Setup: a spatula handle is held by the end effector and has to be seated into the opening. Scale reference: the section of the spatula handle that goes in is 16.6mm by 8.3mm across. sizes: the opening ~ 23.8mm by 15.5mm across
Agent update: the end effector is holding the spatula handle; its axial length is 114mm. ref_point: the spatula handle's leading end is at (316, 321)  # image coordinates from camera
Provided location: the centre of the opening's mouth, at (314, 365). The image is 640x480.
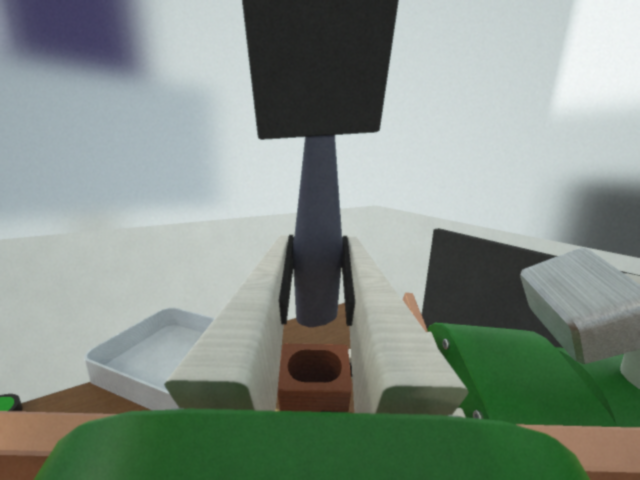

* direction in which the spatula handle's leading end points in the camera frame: [-0.01, 0.79, 0.61]
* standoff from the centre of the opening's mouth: 23.9 mm
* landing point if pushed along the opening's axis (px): (316, 357)
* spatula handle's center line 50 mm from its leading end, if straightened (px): (318, 210)
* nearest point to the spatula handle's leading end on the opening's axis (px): (315, 329)

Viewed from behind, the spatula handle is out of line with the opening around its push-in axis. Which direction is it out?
Counterclockwise

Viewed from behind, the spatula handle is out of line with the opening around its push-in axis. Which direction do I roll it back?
Clockwise

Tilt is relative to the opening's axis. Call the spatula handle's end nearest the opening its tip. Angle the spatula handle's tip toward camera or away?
toward

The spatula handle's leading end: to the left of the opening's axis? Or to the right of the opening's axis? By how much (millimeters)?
right, 0.5 mm

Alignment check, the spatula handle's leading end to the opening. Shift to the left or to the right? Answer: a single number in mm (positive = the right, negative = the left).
-0.5

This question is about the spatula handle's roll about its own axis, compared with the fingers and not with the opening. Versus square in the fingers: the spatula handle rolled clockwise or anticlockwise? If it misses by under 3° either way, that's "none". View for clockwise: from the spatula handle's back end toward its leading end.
anticlockwise

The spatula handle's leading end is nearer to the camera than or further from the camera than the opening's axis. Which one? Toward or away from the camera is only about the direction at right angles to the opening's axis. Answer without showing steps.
further
